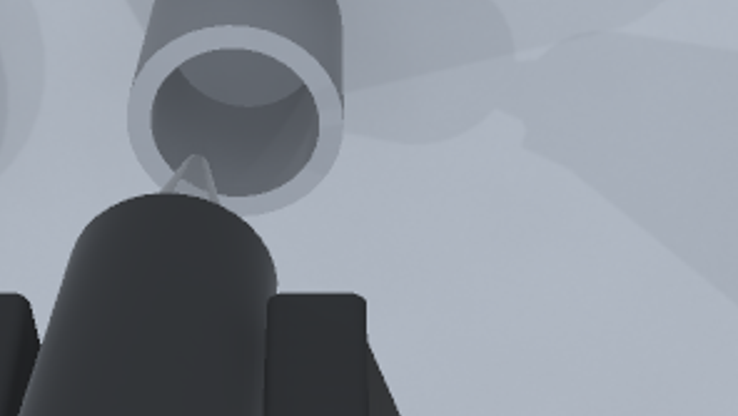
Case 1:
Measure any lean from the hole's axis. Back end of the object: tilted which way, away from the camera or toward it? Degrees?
Toward the camera, 1.7°
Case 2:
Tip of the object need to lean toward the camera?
Yes
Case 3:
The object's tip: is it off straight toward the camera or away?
Away, by 1.7°.
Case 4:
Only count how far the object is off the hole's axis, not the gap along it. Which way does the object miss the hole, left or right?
left
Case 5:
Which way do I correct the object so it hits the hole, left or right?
right
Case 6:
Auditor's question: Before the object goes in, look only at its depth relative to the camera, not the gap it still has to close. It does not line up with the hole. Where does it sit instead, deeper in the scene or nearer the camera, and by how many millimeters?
Deeper in the scene, 1.2 mm
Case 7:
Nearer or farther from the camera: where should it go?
nearer
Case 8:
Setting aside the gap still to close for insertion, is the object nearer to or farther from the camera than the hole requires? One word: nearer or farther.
farther
